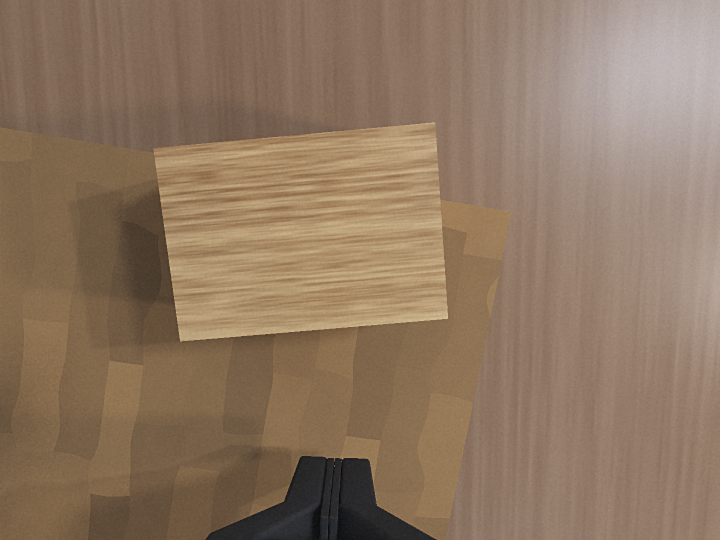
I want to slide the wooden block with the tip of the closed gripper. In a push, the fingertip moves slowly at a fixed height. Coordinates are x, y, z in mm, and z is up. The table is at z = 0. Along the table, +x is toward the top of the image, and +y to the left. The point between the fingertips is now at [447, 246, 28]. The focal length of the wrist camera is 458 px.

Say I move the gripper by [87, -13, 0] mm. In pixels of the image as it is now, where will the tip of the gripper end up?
[370, 231]

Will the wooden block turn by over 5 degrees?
Yes
